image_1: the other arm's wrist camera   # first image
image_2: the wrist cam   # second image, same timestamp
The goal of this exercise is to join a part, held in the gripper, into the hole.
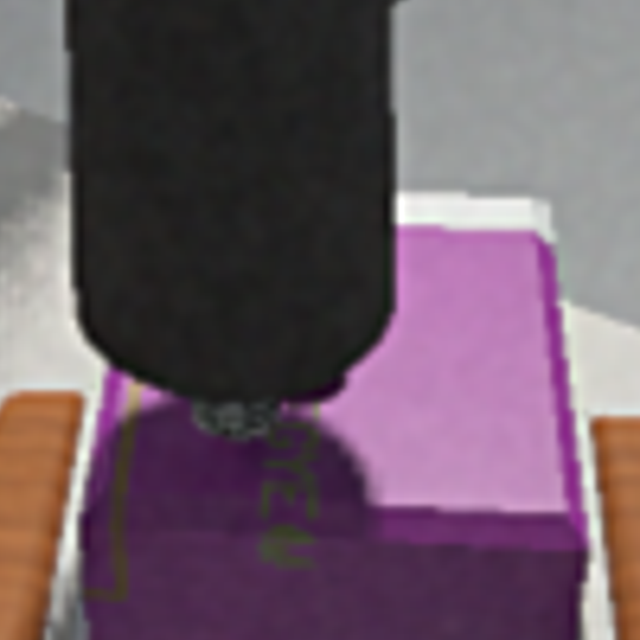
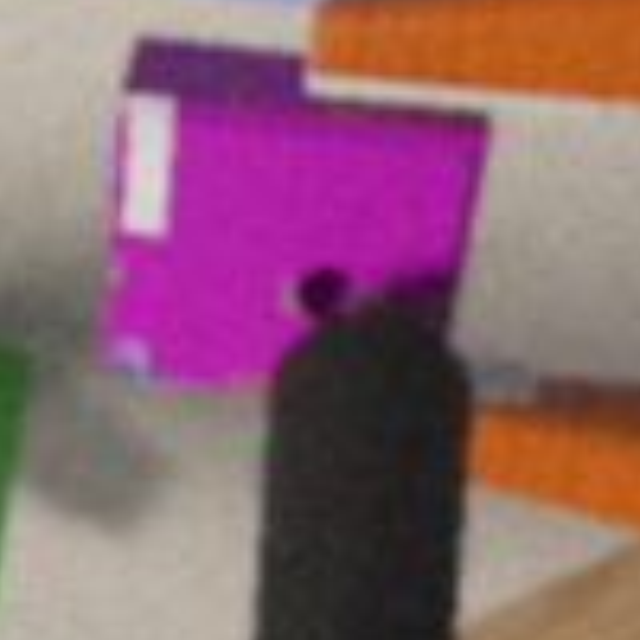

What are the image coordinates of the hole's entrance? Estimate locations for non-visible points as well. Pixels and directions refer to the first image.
(301, 374)
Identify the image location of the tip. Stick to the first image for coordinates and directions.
(236, 411)
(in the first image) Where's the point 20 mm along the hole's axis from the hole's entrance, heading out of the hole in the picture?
(305, 138)
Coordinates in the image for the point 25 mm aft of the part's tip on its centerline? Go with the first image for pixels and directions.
(230, 97)
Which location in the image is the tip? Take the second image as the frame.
(373, 343)
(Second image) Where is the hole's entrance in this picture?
(326, 294)
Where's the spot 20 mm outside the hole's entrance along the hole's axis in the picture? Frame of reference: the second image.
(317, 405)
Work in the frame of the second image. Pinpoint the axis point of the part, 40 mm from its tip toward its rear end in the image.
(356, 594)
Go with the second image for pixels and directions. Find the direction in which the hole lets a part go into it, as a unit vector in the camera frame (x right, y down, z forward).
[0.12, -0.64, 0.76]
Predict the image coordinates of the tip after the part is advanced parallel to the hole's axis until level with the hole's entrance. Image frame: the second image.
(374, 335)
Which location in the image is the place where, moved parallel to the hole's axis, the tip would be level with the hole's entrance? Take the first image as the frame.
(236, 427)
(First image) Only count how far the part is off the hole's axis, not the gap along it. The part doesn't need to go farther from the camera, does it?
Yes, it does.
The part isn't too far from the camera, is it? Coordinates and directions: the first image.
No, it isn't.
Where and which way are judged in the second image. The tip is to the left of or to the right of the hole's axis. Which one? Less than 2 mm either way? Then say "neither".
right
